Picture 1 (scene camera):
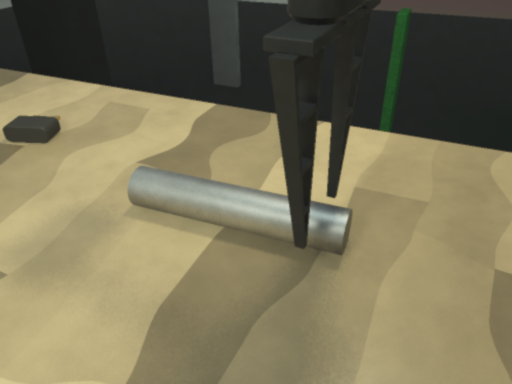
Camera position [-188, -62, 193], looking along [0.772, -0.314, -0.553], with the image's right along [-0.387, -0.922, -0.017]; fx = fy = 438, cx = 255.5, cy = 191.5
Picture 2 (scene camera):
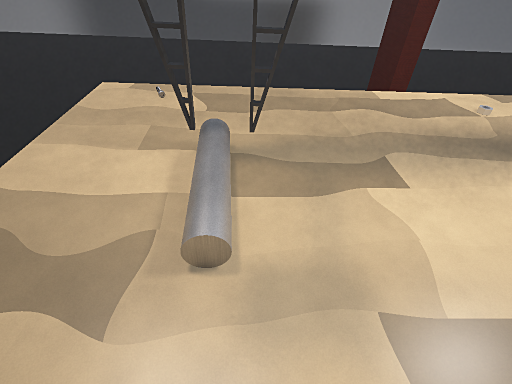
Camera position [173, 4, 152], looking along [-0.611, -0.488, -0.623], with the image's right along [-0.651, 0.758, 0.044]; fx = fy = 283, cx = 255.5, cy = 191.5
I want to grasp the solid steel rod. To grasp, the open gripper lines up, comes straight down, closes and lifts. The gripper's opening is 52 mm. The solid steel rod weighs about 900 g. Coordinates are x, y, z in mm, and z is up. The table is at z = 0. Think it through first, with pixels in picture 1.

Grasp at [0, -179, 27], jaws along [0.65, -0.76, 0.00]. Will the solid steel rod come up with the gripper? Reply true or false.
Open fingertips: [302, 243] and [330, 197]
Their height above the table: 27 mm
Way in: clear.
The fingers overlap it by 4 mm from their tips.
They meet a corner or a slope.
That's too steep for friction to hold.
Answer: false
